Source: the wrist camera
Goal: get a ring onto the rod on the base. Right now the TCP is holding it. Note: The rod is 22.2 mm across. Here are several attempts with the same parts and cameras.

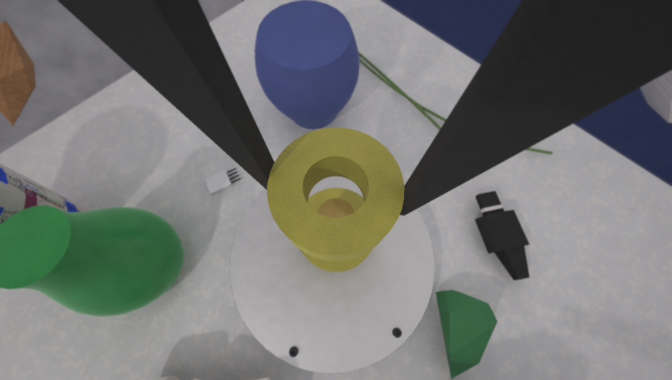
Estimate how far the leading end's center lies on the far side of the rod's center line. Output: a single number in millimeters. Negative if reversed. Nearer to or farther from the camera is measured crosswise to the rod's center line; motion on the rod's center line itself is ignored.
0.0
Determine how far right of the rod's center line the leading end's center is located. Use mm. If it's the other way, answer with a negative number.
0.0
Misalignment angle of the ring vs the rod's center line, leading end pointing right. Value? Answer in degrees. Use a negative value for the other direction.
0
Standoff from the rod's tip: 26.4 mm

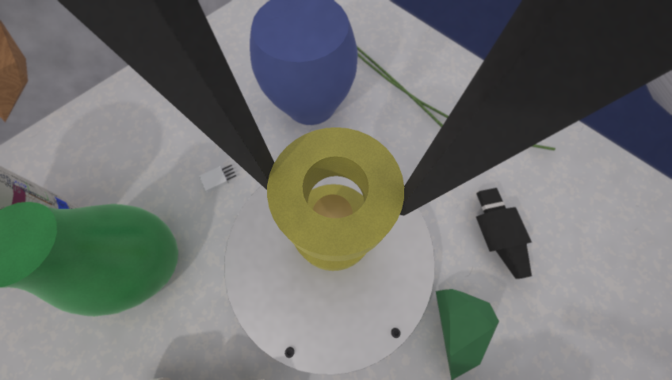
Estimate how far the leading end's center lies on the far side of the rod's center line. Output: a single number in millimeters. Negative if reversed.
-0.4
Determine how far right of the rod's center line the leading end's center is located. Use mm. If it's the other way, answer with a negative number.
2.0
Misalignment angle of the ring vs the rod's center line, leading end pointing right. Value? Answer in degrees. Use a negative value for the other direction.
0
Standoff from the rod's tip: 21.1 mm

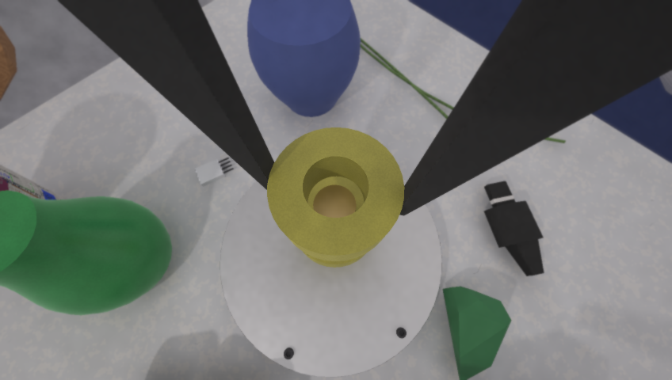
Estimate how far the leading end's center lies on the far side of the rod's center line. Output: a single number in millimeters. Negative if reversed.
-2.0
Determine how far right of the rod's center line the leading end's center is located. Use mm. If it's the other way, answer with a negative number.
0.7
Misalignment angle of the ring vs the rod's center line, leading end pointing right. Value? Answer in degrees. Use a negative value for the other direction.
0
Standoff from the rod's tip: 10.7 mm

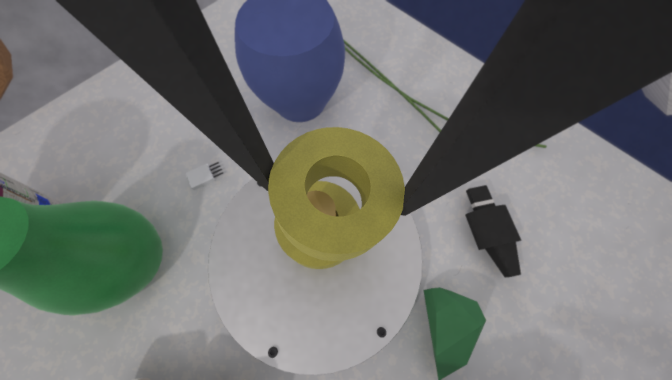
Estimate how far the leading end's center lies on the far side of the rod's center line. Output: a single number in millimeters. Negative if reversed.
-3.0
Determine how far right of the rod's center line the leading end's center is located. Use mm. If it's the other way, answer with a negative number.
10.0
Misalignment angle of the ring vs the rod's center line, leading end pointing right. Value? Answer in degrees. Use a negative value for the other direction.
-5
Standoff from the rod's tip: 17.7 mm

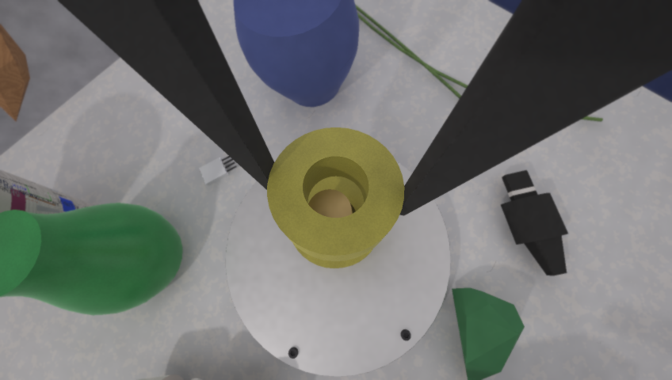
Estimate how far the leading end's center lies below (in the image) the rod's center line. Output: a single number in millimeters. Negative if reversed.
-3.4
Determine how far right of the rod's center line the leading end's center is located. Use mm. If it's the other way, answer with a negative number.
3.9
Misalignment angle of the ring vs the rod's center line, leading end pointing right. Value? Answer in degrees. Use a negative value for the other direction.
-6
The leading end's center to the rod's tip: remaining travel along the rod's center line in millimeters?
Hard to tell from nearly end-on: probably 3 to 17 mm. A side view would settle it.
